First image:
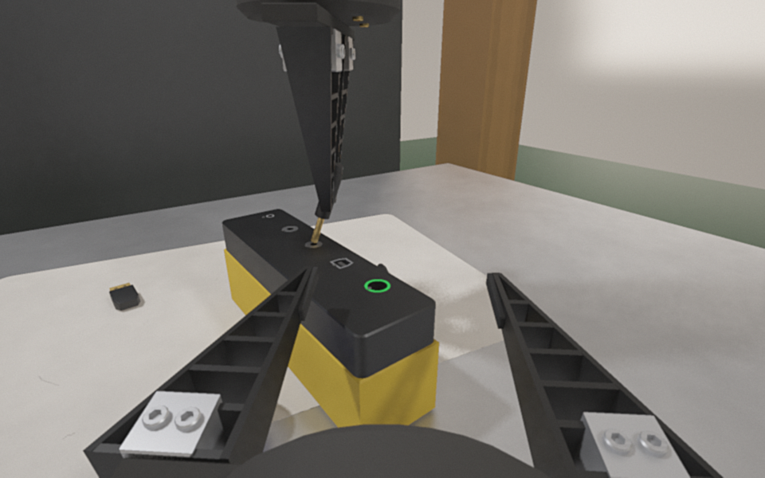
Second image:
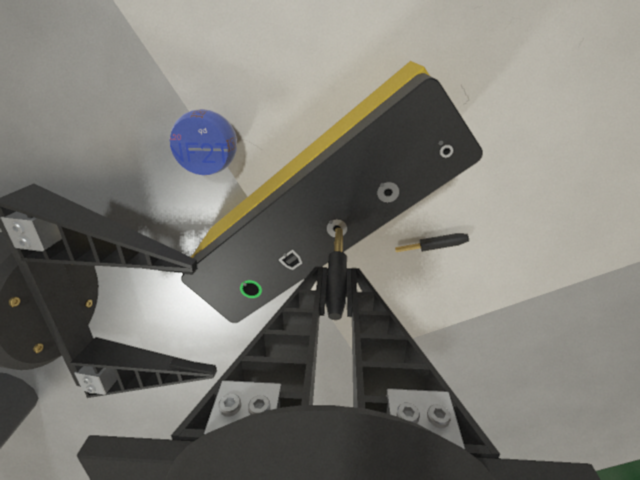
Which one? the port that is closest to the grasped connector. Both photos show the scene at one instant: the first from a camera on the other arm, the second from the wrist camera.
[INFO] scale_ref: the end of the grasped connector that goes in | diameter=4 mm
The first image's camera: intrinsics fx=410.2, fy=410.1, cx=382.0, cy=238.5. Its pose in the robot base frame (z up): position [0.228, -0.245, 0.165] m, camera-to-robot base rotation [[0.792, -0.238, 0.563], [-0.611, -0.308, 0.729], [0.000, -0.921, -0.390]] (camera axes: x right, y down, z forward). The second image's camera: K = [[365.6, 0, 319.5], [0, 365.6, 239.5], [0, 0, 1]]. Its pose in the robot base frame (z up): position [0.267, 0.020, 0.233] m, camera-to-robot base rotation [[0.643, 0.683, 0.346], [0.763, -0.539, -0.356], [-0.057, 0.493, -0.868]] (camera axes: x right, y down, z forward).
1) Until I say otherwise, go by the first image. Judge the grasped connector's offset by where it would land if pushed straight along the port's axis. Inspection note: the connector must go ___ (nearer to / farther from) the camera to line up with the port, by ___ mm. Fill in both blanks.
Nearer to, 1.2 mm
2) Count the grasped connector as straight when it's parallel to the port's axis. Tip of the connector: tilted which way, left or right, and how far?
19° to the left
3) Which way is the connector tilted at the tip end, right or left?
Left
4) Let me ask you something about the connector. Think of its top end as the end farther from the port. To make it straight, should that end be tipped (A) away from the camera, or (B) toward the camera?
A
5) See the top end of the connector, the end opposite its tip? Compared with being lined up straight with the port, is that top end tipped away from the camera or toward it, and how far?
Toward the camera, 6 degrees.
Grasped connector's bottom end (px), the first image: [313, 241]
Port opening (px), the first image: [313, 244]
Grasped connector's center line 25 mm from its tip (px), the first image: [325, 205]
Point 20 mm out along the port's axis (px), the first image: [311, 213]
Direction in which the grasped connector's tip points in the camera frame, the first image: [-0.33, 0.86, 0.40]
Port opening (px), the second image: [336, 228]
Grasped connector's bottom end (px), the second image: [339, 229]
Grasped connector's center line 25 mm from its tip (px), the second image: [337, 268]
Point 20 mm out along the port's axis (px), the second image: [336, 248]
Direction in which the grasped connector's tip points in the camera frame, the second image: [0.07, -0.75, 0.65]
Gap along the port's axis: 0.11 cm
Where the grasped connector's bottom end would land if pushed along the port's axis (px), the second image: [339, 228]
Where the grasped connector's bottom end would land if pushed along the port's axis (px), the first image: [314, 243]
